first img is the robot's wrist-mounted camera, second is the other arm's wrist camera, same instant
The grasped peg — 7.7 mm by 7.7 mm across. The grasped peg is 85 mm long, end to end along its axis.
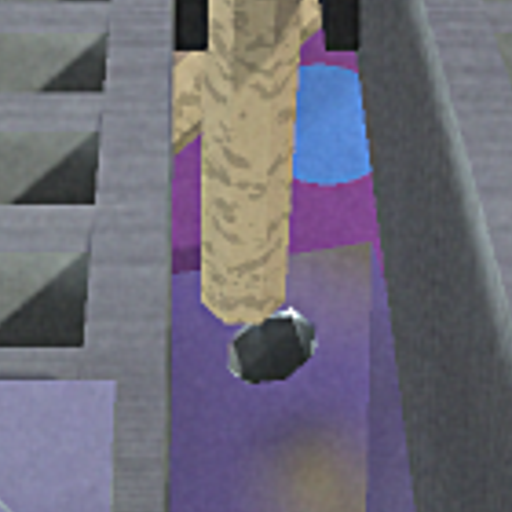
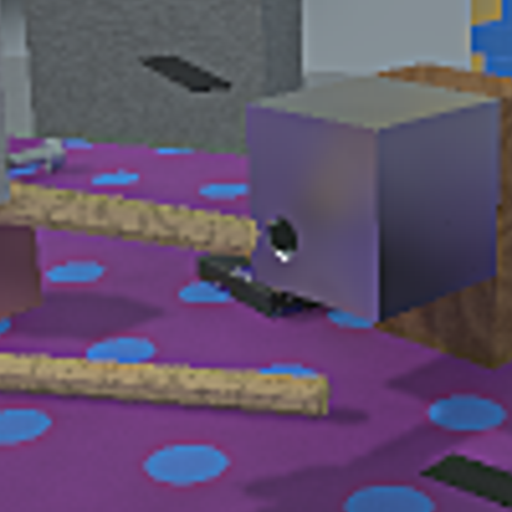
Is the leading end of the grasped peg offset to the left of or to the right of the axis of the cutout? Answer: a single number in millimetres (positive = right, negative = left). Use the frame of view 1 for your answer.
-1

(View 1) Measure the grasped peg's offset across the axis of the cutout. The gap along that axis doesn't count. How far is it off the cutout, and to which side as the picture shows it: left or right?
1 mm to the left
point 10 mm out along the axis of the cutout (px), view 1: (242,263)
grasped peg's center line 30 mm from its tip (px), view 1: (248,94)
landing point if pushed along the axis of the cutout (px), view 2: (281,227)
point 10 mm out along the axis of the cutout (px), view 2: (246,248)

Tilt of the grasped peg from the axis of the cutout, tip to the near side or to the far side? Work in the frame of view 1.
far side

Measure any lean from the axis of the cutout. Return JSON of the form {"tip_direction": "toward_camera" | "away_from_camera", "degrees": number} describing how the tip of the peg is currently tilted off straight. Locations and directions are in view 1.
{"tip_direction": "away_from_camera", "degrees": 23}
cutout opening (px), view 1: (271,346)
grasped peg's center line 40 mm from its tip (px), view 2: (66,210)
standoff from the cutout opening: 9 mm
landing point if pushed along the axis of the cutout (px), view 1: (268,363)

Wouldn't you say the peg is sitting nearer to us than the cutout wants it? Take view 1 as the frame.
Yes
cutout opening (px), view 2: (281,237)

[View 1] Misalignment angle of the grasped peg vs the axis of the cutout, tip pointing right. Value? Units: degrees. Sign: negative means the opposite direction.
-11

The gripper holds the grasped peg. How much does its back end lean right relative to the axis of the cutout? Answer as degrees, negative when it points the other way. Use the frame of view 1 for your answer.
11
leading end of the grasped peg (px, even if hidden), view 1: (242,287)
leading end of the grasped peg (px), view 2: (249,238)

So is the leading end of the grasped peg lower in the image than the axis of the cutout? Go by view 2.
no

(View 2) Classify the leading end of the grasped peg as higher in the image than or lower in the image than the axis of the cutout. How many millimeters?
higher, 2 mm
